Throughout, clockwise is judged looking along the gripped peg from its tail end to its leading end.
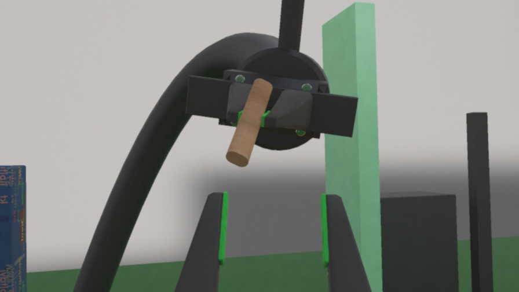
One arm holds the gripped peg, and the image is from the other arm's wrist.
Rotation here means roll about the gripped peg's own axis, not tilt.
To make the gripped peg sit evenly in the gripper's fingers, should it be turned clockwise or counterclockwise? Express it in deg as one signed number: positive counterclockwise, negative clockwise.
-22.8
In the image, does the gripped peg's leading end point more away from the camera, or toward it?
Toward
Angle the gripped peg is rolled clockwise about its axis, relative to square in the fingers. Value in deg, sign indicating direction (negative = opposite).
-22.8
